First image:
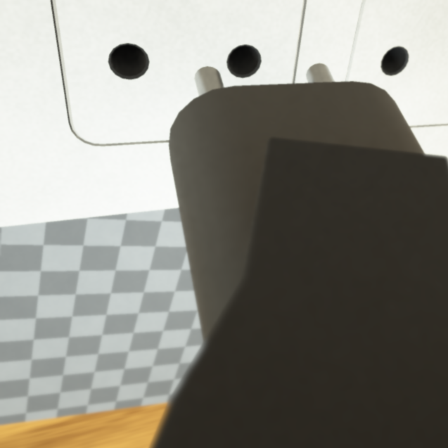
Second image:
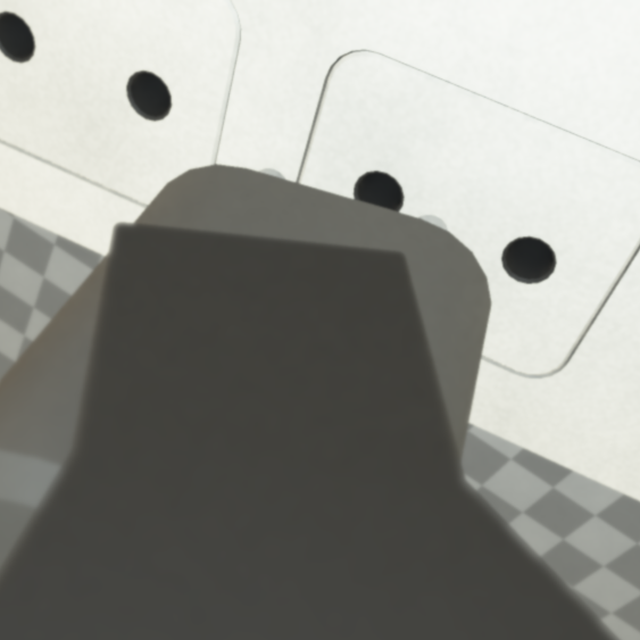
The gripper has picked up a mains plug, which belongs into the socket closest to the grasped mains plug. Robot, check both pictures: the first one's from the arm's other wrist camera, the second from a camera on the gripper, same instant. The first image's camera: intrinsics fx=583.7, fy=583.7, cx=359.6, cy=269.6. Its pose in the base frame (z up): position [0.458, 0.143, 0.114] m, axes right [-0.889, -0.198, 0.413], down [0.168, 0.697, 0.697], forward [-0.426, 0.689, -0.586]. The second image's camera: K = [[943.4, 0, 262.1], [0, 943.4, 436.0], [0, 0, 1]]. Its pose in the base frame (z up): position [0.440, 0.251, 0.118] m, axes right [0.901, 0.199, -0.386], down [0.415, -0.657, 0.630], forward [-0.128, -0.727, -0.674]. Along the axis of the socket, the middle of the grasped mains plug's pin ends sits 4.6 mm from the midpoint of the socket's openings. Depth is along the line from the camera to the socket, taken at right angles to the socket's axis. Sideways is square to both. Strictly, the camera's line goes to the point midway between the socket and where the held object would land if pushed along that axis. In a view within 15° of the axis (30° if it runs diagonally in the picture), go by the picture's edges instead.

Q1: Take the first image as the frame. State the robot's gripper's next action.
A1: Swing the mains plug's back end 7° to the right, pivoting on its leading end. Turn it 5° clockwise, as seen from its back end. Move the mains plug 10.0 mm to the left and 5.8 mm toward the viewer. Then guide it straight in.
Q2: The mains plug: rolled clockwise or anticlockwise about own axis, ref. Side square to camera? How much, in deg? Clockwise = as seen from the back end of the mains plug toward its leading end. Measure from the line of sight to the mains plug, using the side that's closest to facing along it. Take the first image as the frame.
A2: 20° clockwise
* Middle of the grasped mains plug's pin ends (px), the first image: (263, 74)
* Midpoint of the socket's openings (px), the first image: (189, 61)
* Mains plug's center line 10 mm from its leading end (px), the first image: (277, 109)
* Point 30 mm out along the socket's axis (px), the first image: (241, 168)
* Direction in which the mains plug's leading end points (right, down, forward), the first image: [-0.31, -0.76, 0.57]
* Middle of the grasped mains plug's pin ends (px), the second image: (349, 207)
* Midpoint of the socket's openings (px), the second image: (452, 227)
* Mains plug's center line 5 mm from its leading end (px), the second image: (340, 226)
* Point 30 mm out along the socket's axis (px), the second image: (373, 379)
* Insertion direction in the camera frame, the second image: [0.39, -0.63, 0.67]
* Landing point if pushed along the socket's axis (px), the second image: (362, 189)
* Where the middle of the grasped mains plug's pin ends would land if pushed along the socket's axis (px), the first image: (255, 61)
